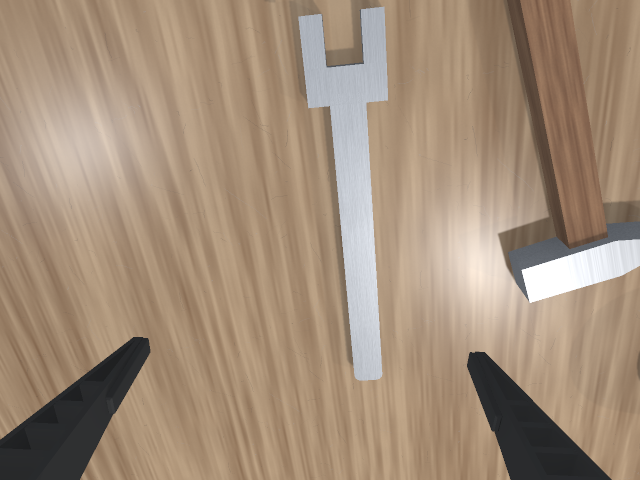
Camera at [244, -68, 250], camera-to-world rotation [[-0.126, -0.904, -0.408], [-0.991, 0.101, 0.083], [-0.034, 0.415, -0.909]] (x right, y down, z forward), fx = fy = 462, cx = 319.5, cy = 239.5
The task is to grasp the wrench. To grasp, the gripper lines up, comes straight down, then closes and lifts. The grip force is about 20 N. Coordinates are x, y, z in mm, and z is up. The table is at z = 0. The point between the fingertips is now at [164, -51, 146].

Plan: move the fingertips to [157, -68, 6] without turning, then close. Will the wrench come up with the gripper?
Yes.

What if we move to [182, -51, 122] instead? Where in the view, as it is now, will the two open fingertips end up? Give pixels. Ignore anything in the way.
[163, 248] and [447, 259]

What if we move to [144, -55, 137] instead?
[189, 377] and [472, 390]

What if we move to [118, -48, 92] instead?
[220, 354] and [428, 363]

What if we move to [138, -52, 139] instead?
[185, 395] and [465, 408]
